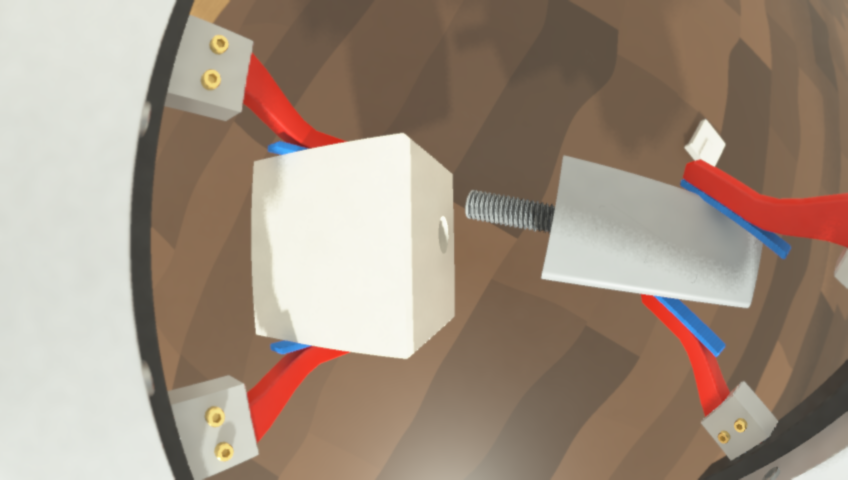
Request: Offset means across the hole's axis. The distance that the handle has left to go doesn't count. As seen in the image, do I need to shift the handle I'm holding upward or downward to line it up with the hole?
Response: downward
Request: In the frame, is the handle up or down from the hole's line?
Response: It's up from the line in the frame.
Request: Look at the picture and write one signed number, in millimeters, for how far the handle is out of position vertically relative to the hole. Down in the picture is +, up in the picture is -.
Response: -7.8 mm
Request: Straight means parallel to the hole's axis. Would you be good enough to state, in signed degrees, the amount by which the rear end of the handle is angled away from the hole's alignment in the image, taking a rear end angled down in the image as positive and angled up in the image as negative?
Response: +12°
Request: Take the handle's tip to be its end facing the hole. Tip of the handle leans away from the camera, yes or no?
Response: Yes
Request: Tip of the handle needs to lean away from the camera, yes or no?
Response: No
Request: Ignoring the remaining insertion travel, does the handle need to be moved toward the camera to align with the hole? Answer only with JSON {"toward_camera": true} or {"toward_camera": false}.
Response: {"toward_camera": true}
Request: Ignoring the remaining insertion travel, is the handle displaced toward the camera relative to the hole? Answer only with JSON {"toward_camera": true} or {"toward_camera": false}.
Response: {"toward_camera": false}
